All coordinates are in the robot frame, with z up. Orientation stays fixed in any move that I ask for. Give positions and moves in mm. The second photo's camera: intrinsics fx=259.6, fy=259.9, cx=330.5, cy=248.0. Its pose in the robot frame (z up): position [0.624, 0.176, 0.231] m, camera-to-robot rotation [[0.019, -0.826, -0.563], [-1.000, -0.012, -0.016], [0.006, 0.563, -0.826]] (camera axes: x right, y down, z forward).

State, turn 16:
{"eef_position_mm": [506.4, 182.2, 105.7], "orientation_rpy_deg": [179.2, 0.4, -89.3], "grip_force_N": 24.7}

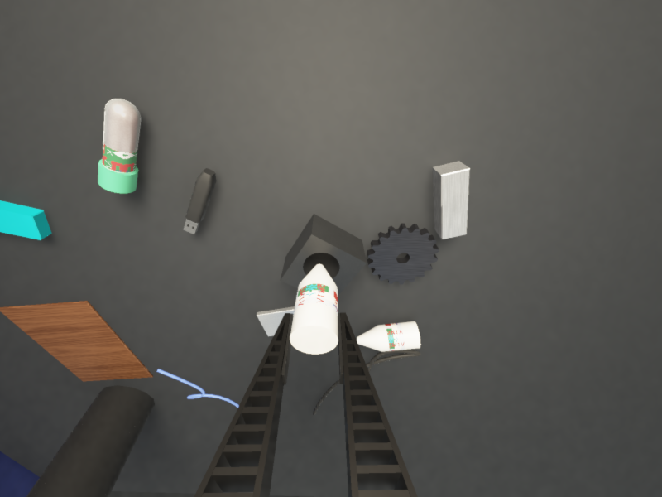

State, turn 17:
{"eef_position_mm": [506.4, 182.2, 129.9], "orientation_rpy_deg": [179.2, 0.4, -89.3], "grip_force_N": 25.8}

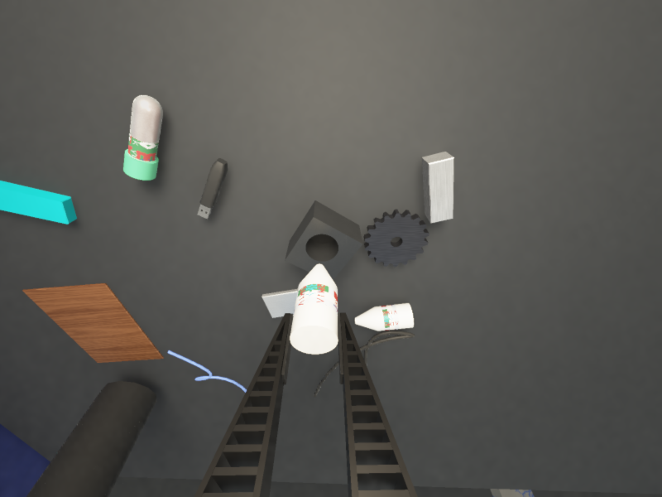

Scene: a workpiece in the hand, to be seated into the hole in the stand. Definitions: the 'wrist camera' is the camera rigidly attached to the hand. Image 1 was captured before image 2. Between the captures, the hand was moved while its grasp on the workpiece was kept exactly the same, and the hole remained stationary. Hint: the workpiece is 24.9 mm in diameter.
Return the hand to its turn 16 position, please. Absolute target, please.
[506.4, 182.2, 105.7]
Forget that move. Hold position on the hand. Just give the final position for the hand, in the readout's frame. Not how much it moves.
[506.4, 182.2, 129.9]
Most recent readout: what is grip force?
25.8 N
